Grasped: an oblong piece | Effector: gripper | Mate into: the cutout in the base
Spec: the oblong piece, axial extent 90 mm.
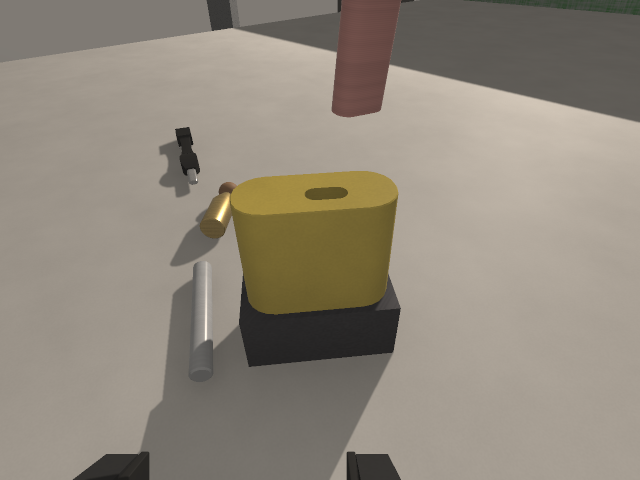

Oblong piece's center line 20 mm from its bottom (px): (369, 18)
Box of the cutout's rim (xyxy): [304, 186, 348, 200]
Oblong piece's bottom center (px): (356, 109)
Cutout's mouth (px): (326, 193)
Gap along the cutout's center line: 29.4 mm

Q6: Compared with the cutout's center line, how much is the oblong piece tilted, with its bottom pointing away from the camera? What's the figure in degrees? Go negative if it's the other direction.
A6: +4

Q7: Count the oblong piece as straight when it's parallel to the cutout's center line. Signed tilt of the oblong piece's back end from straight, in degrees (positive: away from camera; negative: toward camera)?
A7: -4°

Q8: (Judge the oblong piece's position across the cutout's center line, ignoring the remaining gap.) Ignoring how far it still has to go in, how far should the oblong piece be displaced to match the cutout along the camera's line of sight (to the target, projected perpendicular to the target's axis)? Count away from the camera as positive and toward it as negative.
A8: +8.5 mm

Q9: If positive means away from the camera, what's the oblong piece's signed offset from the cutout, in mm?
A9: -8.5 mm

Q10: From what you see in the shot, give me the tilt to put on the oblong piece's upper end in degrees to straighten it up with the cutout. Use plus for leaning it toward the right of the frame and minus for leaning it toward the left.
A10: -5°
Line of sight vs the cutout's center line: 59°
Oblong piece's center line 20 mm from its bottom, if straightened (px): (360, 16)

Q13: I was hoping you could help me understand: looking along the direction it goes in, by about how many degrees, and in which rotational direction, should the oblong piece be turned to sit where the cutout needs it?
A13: 25° clockwise

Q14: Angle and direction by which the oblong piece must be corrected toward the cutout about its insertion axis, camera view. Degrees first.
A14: 25° clockwise
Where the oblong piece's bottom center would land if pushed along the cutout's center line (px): (352, 208)
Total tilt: 7°
